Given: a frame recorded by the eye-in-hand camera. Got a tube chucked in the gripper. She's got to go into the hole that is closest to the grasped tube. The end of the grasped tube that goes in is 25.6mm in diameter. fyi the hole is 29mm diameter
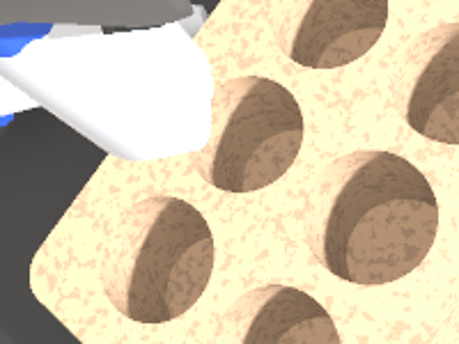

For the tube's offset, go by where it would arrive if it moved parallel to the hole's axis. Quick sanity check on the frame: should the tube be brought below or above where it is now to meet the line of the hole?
Above
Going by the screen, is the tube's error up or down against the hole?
The error is down on the screen.
